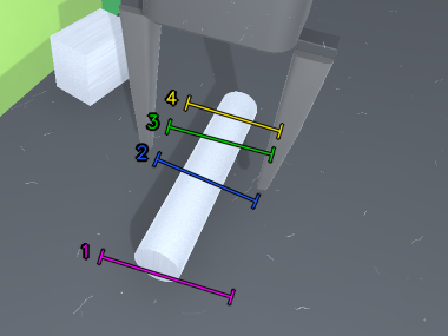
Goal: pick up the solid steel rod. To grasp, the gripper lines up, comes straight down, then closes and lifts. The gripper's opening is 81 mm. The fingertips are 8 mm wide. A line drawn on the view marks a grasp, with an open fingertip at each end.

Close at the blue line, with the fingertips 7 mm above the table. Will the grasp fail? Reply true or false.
false
